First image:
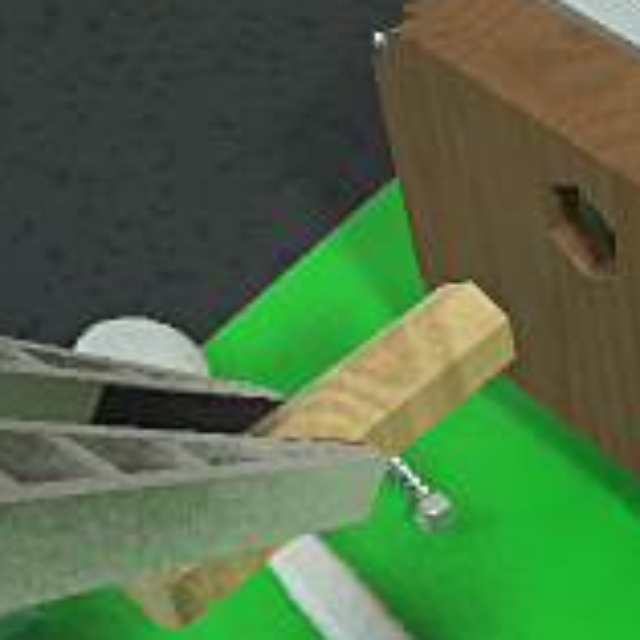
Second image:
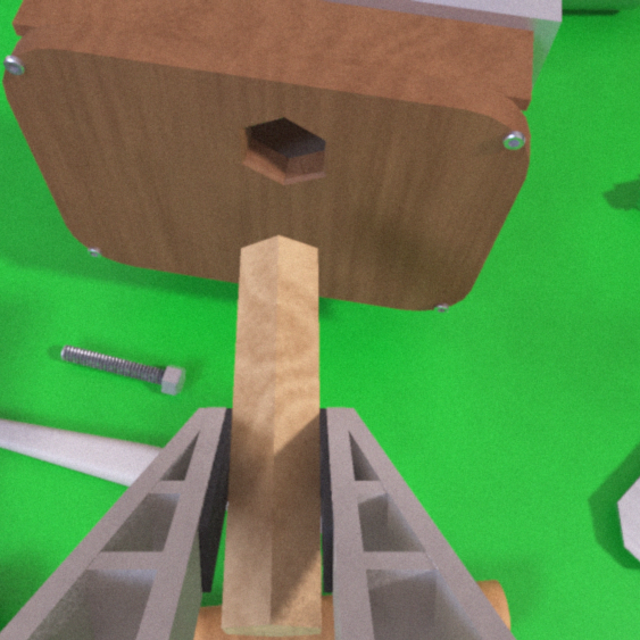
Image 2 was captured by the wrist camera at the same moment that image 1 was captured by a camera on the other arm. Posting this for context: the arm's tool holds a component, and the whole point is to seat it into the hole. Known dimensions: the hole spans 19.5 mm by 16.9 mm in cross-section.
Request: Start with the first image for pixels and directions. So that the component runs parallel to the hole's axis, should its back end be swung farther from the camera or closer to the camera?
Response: farther
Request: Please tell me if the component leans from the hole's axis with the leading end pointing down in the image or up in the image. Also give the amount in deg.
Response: 5° up
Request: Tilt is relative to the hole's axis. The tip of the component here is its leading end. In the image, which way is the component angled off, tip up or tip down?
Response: Tip up
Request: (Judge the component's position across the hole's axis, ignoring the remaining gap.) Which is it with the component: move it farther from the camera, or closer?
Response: Move it farther from the camera, 1.6 mm.
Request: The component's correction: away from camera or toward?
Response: Away from the camera.
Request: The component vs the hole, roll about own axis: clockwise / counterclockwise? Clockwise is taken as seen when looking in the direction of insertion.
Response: counterclockwise
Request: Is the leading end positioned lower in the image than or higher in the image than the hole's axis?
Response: lower
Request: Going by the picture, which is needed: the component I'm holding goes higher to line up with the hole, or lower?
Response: higher
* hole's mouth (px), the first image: (580, 232)
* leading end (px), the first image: (478, 321)
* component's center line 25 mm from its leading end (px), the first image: (365, 409)
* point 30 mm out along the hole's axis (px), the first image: (439, 318)
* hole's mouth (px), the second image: (283, 153)
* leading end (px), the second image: (280, 260)
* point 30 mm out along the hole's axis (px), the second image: (255, 275)
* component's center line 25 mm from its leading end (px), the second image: (277, 377)
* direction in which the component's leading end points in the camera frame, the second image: [0.00, -0.88, 0.48]
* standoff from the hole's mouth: 0.0251 m
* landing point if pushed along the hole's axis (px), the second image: (301, 160)
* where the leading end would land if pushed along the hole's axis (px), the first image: (596, 248)
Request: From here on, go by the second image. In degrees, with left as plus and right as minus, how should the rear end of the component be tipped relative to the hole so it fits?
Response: +9°
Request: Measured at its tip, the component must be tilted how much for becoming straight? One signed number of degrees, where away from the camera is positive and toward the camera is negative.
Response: -4°
